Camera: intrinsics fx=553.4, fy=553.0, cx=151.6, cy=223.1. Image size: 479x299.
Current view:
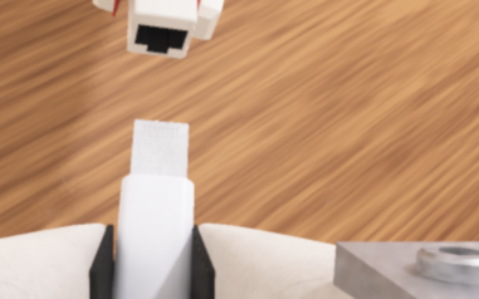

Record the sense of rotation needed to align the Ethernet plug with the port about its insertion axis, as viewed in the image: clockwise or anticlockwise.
clockwise
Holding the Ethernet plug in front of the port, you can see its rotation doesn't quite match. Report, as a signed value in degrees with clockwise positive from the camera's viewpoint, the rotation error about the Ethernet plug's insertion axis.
-6.4 degrees
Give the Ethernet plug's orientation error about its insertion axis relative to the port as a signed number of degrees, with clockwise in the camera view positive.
-6.4°
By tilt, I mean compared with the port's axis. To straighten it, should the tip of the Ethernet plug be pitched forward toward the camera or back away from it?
The tip should be pitched forward toward the camera.
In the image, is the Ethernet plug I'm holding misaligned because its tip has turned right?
Yes
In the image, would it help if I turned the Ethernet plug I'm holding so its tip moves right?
No
